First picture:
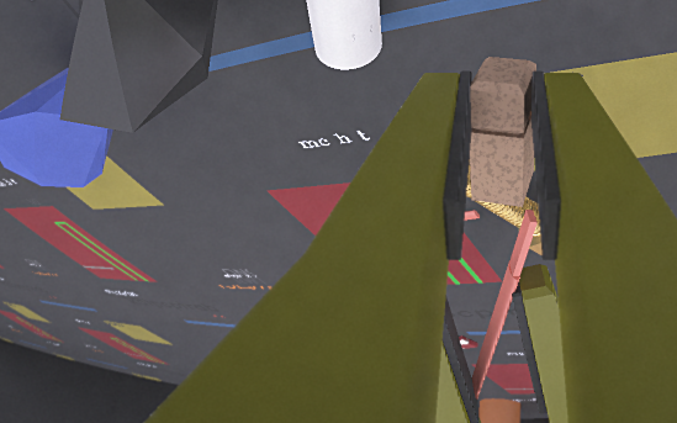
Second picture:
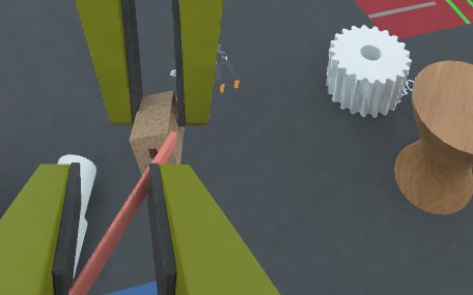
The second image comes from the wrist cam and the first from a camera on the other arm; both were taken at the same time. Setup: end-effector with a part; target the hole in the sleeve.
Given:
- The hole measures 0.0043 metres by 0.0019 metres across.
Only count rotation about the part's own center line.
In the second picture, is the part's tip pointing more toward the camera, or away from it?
away
